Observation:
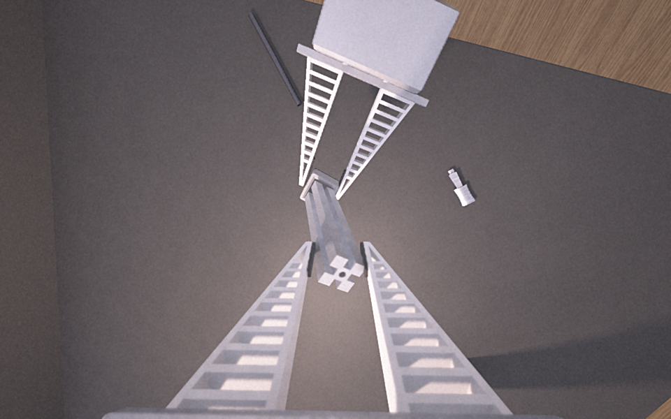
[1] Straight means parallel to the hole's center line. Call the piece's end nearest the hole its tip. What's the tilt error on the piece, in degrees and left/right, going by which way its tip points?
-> 12° left
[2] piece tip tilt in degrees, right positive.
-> -12
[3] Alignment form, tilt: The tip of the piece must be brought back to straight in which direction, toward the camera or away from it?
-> The tip must be brought back 4° away from the camera.
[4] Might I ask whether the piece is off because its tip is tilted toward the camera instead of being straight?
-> Yes
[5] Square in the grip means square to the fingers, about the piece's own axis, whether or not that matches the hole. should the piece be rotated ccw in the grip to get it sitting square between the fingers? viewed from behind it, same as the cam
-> yes
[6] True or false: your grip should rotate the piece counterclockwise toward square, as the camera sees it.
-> True
